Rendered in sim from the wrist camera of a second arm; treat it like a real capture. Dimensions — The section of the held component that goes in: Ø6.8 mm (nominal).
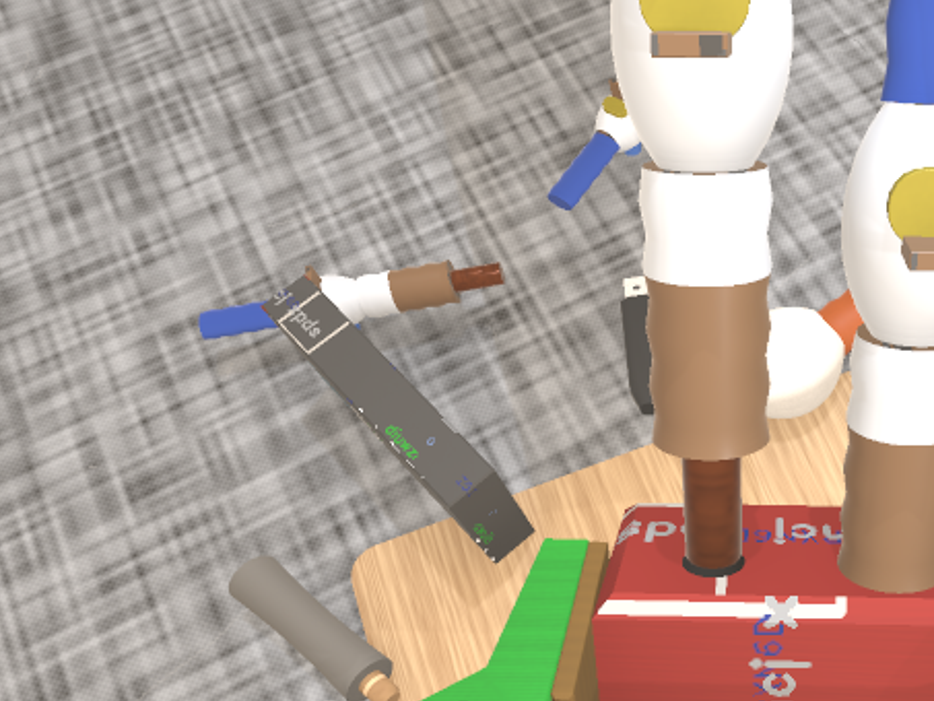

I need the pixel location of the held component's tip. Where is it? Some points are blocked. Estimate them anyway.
[713, 555]

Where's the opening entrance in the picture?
[713, 561]

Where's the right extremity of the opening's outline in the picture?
[745, 561]

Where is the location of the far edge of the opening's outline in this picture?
[713, 546]

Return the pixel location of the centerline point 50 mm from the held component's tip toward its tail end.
[703, 89]

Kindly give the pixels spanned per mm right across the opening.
8.3

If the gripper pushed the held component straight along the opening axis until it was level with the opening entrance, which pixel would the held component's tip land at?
[713, 561]

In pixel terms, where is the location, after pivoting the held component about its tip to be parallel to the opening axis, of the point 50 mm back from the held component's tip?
[706, 89]
